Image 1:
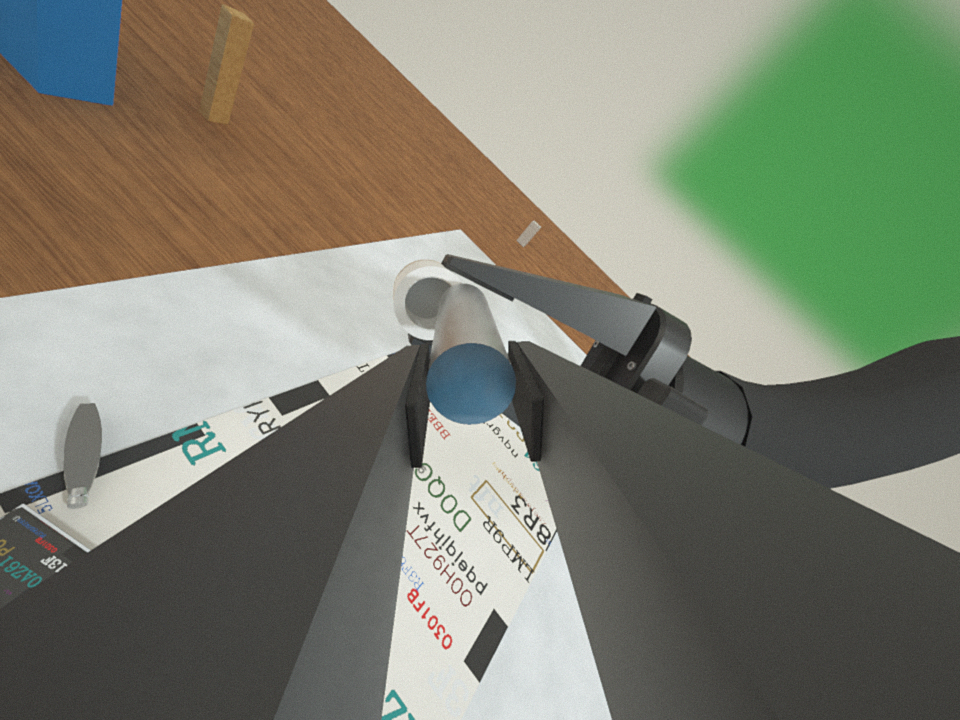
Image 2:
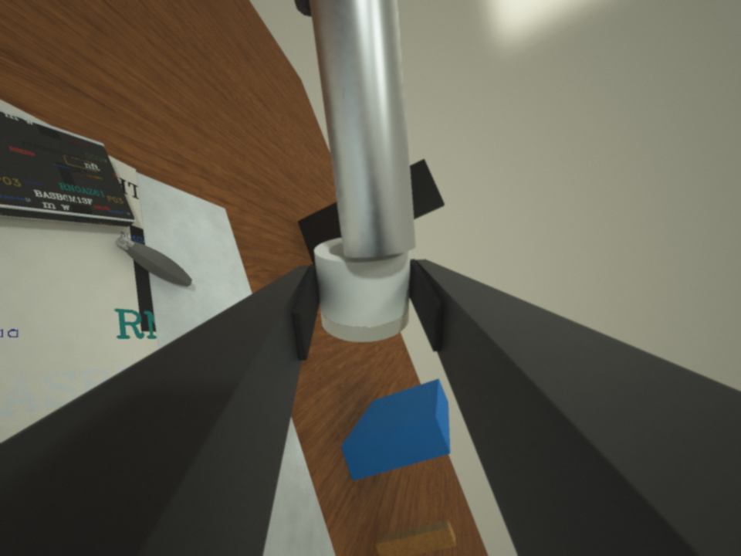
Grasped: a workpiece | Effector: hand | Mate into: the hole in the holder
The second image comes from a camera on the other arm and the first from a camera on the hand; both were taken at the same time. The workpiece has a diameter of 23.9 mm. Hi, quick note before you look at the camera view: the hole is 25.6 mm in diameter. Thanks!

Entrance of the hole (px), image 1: (431, 304)
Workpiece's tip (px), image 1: (463, 308)
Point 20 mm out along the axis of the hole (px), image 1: (436, 314)
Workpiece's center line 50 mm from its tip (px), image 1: (466, 339)
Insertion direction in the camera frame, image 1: [-0.22, -0.35, 0.91]
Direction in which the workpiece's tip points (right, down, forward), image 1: [-0.06, -0.35, 0.93]
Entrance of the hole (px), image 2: (362, 246)
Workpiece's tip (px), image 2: (379, 249)
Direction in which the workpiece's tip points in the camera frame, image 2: [0.11, 0.96, 0.24]
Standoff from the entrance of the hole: 2.8 mm
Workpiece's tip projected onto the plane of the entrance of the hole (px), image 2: (379, 257)
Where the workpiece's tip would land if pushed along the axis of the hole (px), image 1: (462, 306)

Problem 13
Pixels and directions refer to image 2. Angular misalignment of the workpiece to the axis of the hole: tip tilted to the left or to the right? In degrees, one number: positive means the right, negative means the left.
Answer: 5

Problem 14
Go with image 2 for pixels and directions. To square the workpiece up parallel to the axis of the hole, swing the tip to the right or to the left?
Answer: Left

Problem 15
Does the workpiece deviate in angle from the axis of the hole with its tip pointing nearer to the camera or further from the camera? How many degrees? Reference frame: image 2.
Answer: Nearer, 8°

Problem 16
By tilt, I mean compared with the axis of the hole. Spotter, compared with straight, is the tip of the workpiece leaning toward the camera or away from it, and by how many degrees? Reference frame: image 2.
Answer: Toward the camera, 8°

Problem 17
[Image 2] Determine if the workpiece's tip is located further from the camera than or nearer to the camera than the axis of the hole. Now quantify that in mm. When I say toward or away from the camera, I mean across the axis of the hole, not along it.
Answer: Nearer, 13.9 mm

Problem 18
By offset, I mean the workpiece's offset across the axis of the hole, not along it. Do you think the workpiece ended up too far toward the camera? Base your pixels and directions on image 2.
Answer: Yes
